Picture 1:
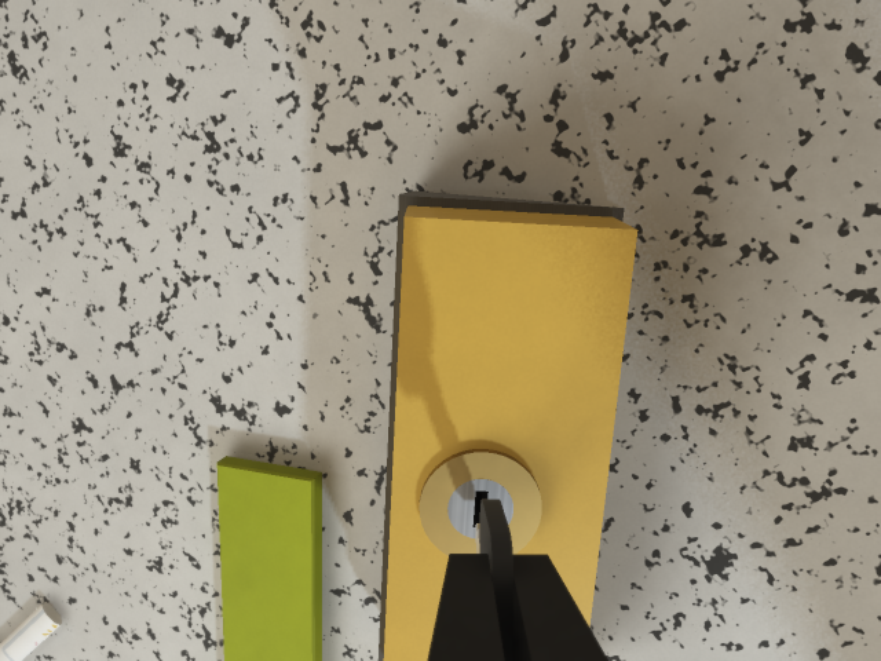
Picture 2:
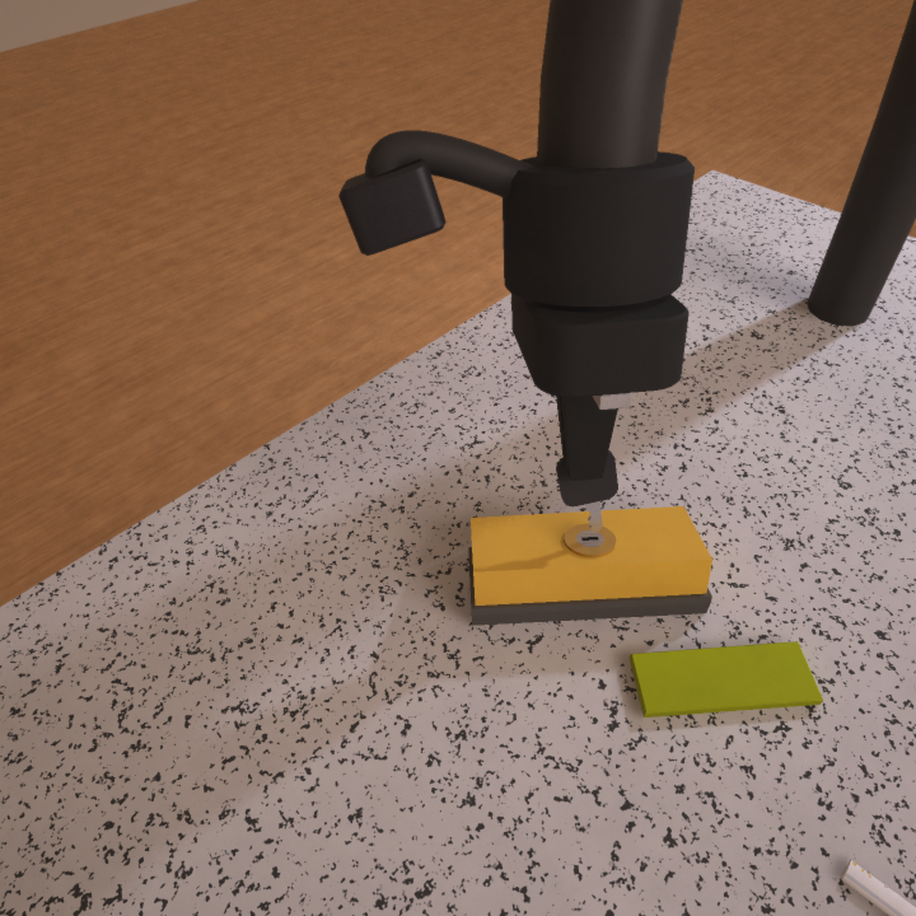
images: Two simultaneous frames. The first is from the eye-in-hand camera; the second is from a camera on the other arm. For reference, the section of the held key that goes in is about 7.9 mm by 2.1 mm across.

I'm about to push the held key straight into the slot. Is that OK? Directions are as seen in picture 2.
Not yet. Tilt the held key's rear end 9° right, pivoting on its leading end. Roll it 3° clockwise, as seen from its rear end. Move the held key 2.4 mm left and 0.5 mm closer to the camera. Then push it straight in.
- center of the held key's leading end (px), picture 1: x=480, y=530
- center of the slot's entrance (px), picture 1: x=480, y=509
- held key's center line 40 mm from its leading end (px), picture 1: x=498, y=616
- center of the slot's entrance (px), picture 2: x=590, y=538
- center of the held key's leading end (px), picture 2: x=595, y=531
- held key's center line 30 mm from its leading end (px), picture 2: x=588, y=482
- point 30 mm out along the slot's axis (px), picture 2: x=592, y=489
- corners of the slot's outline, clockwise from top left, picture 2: x=581, y=537, x=597, y=536, x=598, y=539, x=582, y=540
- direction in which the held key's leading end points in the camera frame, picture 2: [0.22, 0.84, 0.49]
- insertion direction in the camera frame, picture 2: [0.06, 0.86, 0.51]
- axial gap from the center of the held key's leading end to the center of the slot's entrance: 4.6 mm
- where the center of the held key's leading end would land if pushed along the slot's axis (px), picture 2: x=594, y=538
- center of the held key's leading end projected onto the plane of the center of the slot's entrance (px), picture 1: x=479, y=519
